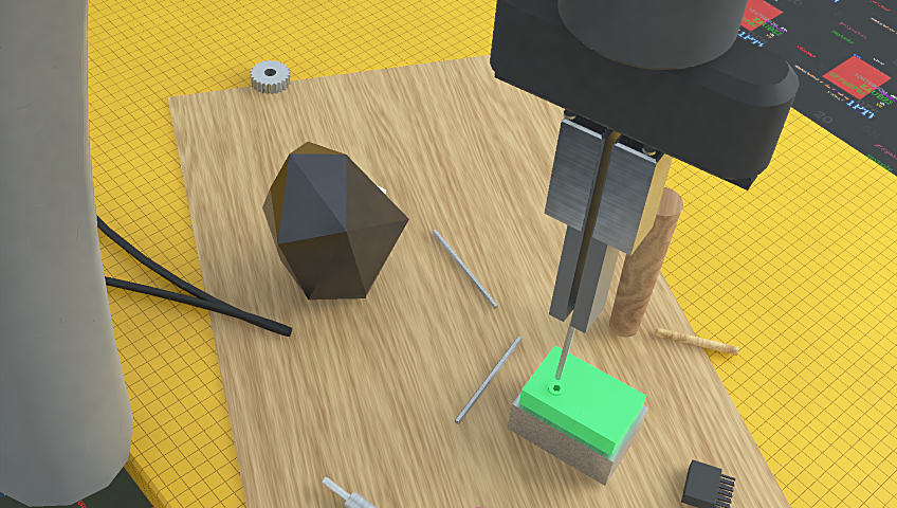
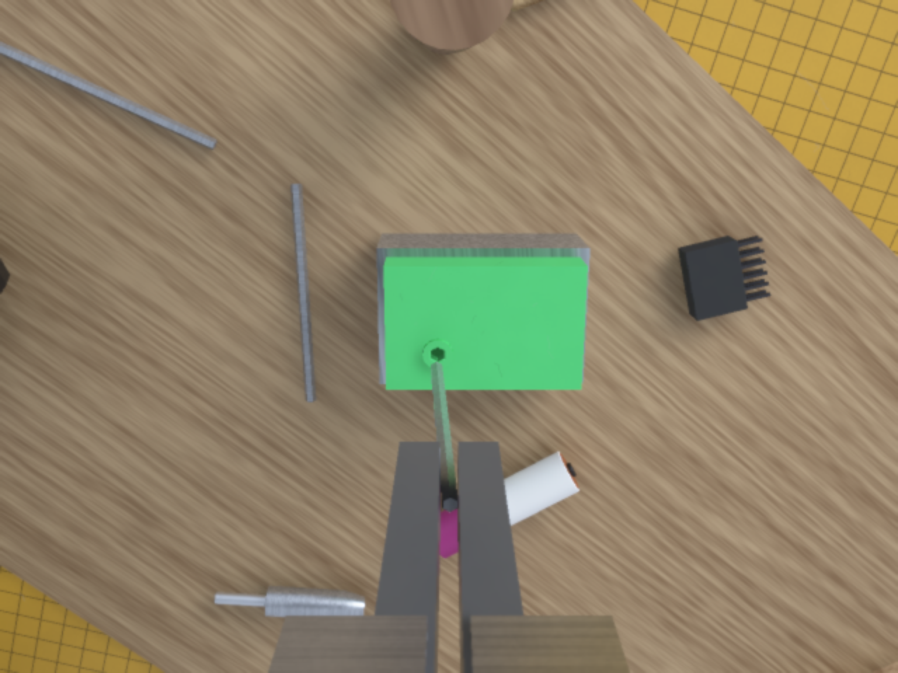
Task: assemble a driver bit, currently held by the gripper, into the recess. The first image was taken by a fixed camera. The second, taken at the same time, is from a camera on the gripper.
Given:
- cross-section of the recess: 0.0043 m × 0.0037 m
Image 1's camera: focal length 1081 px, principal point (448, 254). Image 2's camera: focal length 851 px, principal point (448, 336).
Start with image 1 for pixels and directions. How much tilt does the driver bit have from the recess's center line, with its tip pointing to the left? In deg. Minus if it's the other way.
1
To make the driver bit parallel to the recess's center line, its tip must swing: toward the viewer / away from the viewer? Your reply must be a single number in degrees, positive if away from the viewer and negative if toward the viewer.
-4
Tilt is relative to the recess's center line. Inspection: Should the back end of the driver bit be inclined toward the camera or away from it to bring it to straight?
The back end should be inclined 4° away from the camera.
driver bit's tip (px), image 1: (558, 377)
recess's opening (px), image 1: (556, 387)
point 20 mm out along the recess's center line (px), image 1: (562, 364)
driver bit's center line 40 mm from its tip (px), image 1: (570, 333)
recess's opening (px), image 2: (437, 354)
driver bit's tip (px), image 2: (436, 367)
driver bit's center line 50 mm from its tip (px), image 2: (445, 456)
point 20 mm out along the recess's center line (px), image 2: (437, 379)
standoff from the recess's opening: 9.1 mm
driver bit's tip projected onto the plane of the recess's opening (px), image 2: (436, 356)
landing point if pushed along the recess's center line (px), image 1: (555, 388)
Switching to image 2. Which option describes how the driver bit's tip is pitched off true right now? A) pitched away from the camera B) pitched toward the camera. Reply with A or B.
B
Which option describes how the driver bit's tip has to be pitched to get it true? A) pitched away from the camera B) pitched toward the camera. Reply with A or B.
A
